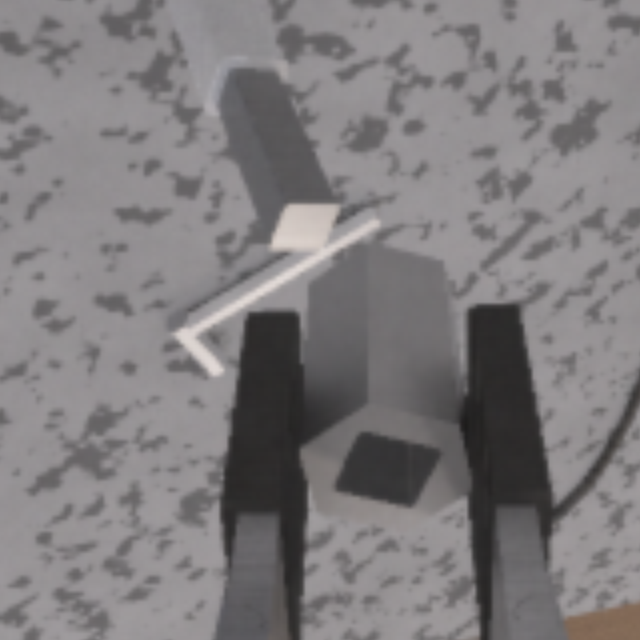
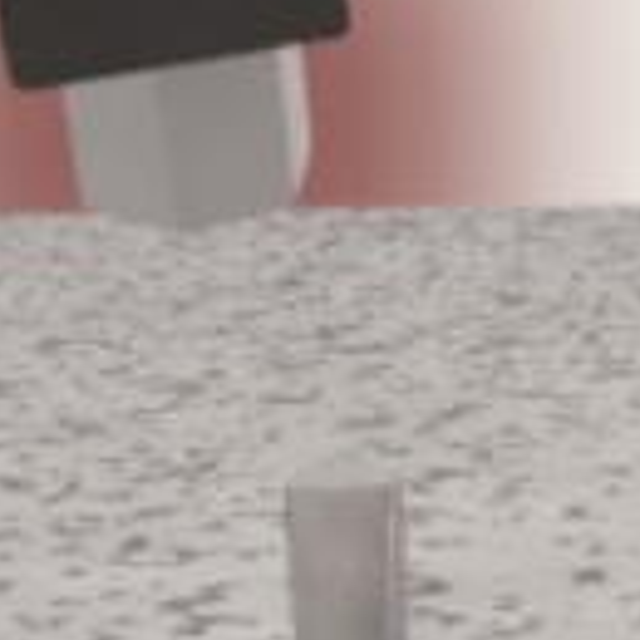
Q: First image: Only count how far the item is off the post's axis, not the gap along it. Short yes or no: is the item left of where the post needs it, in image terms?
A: No
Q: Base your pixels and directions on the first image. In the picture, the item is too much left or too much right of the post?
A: Too much right
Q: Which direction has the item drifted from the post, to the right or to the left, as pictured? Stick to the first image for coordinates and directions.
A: It has drifted to the right.
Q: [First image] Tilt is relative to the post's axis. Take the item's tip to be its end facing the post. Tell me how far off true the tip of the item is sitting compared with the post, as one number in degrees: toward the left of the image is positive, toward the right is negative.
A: -17°
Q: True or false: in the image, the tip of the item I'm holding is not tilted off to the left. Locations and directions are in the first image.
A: True
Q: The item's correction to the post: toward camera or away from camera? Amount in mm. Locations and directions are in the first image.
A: Away from camera, 10 mm.
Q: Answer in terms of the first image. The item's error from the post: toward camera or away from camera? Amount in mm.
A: Toward camera, 10 mm.
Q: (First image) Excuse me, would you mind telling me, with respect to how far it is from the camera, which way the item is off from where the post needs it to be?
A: Too near the camera
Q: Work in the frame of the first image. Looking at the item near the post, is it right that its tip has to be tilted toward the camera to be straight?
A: Yes
